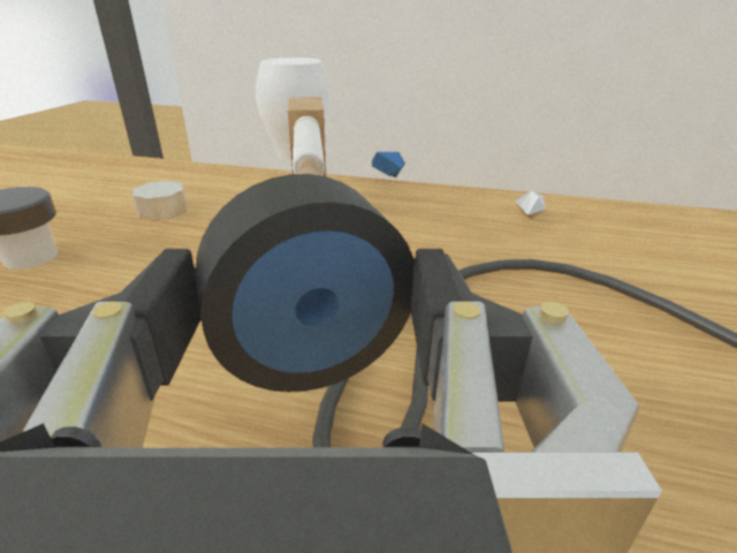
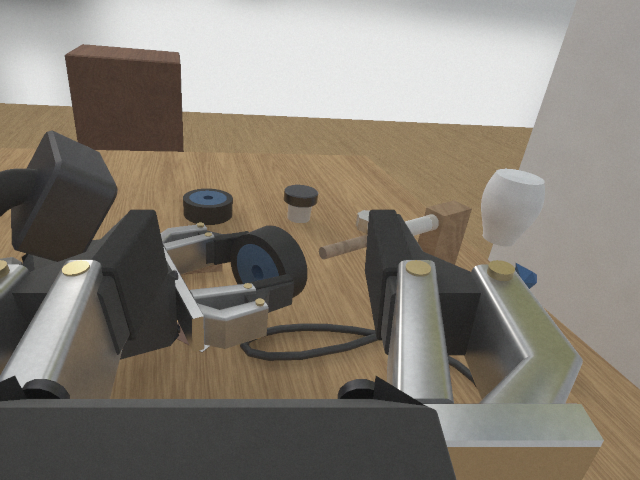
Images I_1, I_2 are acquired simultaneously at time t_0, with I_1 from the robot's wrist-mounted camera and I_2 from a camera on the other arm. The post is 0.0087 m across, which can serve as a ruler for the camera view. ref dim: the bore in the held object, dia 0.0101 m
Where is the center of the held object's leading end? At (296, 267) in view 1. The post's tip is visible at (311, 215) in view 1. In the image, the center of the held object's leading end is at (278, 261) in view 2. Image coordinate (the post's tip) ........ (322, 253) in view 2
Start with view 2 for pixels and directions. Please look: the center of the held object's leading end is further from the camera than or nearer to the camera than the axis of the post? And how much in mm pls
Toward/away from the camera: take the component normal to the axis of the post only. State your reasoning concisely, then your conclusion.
View 2: leading end at (278, 261), post at (322, 253)
View 1: leading end at (296, 267), post at (311, 215)
Let g be the gap along the axis, d the offset away from view 2's camera, and s the offset downward in view 2
s ≈ -2.5 mm
In view 2 it looks 28.4 mm out along the axis: 0.81 g + 0.58 d = 28.4
In view 1 it looks -4.3 mm across the axis (right is positive): -0.8 d + 0.6 s = -4.3
Solving: g = 32.6 mm, d = 3.5 mm
So: 3.5 mm further
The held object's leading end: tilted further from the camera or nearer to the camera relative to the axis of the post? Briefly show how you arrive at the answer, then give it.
Leading end at (278, 261)
10 mm back along its center line: (267, 267)
If it were straight, that would be at (265, 265)
The difference has a component of 1.5 px nearer to the camera
At about 0.76 px/mm, that's 1.5 / 0.76 = 2.0 mm
Its rear end leans asin(2.0 / 10) = 12° that way, so its leading end points further from the camera
So: Further
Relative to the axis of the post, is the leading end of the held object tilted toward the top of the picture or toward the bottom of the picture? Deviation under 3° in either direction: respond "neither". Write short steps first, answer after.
Leading end at (278, 261)
10 mm back along its center line: (267, 267)
If it were straight, that would be at (265, 265)
The difference has a component of 2.4 px toward the bottom of the picture
At about 1.6 px/mm, that's 2.4 / 1.6 = 1.5 mm
Its rear end leans asin(1.5 / 10) = 9° that way, so its leading end points toward the top of the picture
So: Up
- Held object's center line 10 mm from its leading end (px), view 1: (306, 286)
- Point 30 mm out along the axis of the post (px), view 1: (313, 261)
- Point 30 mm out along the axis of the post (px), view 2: (285, 263)
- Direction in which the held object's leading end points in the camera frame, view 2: [0.62, -0.32, 0.71]
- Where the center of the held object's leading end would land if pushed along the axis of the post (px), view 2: (318, 250)
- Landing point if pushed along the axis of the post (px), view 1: (297, 216)
